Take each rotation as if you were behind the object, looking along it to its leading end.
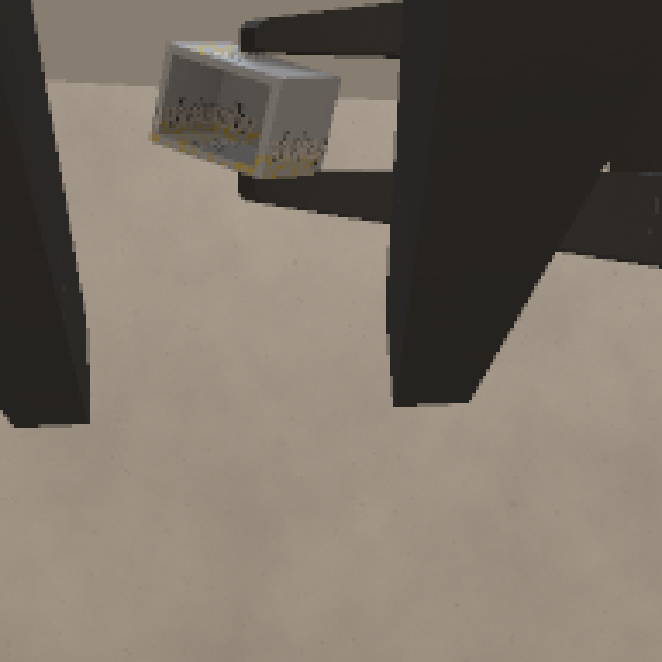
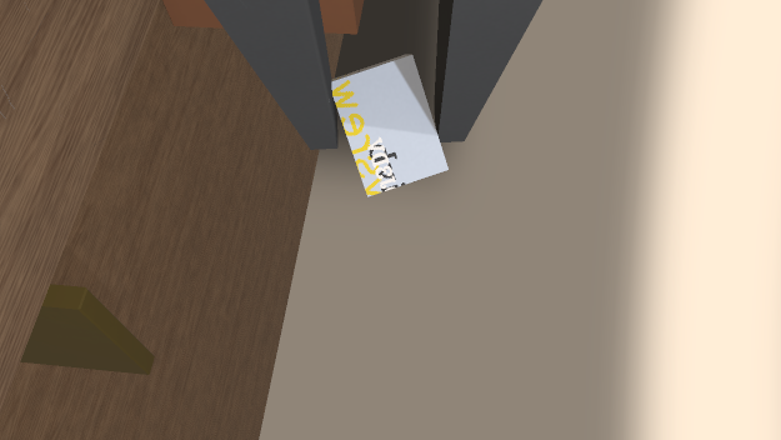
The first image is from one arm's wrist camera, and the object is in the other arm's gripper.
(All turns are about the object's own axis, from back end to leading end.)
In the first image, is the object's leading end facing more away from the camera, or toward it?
Toward
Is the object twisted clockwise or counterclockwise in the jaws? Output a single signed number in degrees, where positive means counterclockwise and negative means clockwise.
+15.2
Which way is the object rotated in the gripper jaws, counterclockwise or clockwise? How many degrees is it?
Counterclockwise, 15.2°
